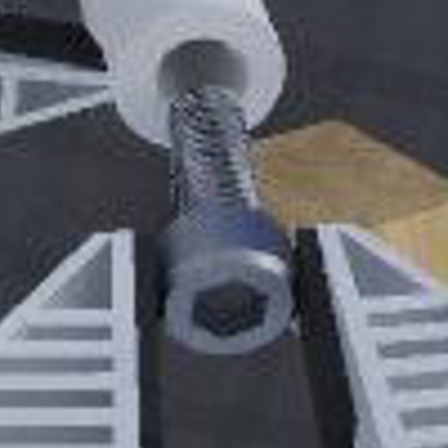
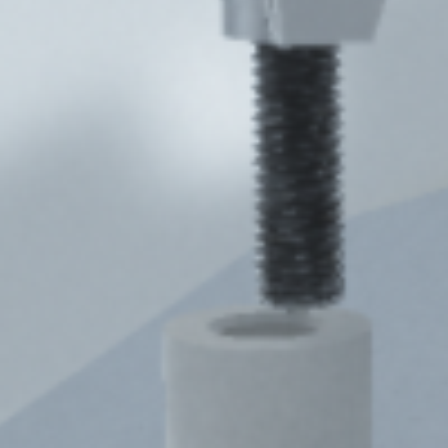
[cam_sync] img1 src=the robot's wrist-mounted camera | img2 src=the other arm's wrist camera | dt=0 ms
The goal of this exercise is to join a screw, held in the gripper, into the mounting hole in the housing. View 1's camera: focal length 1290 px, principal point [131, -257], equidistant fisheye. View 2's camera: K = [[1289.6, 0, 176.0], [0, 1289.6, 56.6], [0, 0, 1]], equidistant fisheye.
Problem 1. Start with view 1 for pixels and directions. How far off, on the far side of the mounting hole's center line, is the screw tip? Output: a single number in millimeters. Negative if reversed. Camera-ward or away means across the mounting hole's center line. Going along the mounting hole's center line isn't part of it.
3
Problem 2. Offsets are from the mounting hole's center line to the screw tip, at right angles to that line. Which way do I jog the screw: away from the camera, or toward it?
toward
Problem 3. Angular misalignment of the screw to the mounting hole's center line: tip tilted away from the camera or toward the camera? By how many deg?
away, 3°
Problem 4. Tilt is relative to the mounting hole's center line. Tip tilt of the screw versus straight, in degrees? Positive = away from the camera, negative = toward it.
+3°
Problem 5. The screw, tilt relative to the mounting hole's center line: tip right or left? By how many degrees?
right, 6°
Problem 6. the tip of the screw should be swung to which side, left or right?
left
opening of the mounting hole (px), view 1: [199, 79]
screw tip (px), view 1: [205, 114]
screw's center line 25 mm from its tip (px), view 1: [224, 272]
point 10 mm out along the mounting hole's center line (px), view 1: [217, 135]
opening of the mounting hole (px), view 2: [267, 324]
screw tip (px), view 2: [300, 297]
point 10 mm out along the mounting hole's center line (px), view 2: [265, 210]
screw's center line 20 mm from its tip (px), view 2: [296, 69]
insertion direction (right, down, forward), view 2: [0.03, 1.00, 0.01]
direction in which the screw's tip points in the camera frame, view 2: [0.03, 0.99, 0.13]
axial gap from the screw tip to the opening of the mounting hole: 2 mm
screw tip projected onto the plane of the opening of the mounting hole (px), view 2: [300, 322]
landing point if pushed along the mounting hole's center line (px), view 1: [201, 102]
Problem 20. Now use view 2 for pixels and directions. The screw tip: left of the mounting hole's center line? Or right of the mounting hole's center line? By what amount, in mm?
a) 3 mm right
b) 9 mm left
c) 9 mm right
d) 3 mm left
a
